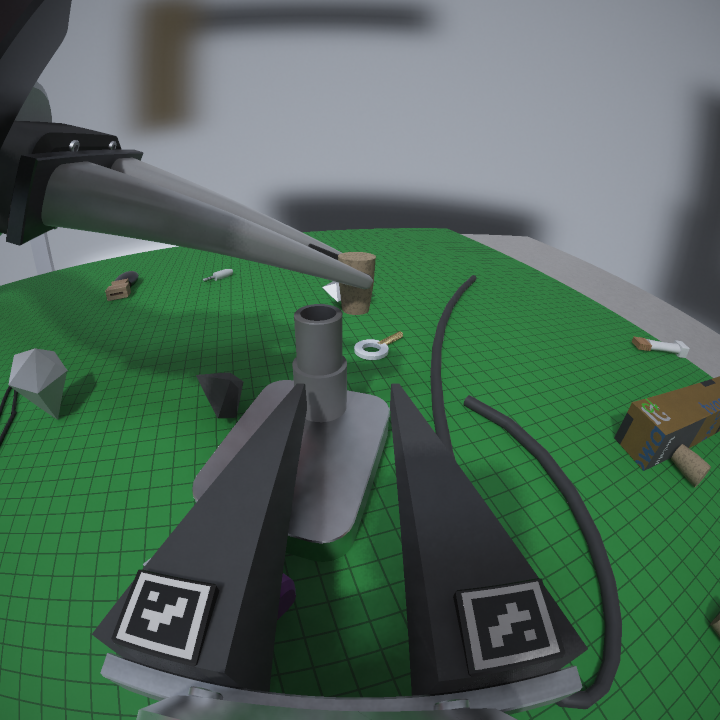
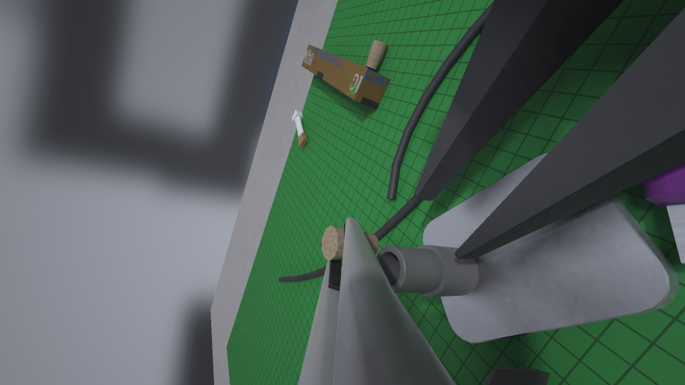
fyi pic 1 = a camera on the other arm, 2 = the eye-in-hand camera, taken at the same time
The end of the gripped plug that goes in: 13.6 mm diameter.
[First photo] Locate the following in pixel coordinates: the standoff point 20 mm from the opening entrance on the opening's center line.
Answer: (317, 264)
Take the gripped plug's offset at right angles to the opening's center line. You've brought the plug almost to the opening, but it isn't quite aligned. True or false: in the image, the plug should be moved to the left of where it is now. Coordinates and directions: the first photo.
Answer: True
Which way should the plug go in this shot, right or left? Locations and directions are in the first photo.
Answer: It should go left.
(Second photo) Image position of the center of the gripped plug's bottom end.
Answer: (371, 245)
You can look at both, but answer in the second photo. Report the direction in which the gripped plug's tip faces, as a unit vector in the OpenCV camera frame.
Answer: [0.85, 0.15, 0.51]
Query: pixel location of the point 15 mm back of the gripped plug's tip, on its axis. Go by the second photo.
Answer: (344, 243)
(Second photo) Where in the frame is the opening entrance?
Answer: (388, 269)
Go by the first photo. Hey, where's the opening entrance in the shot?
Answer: (318, 313)
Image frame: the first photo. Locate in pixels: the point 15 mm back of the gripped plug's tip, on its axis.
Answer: (356, 274)
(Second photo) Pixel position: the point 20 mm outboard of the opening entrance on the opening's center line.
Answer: (349, 267)
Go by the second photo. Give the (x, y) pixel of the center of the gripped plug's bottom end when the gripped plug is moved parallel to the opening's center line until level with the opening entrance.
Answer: (371, 245)
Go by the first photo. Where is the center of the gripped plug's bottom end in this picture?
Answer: (355, 309)
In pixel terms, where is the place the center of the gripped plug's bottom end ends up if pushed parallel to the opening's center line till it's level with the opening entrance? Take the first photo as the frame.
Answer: (355, 310)
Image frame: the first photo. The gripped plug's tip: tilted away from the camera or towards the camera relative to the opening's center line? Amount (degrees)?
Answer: 2 deg towards
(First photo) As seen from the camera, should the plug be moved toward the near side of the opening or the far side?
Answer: near
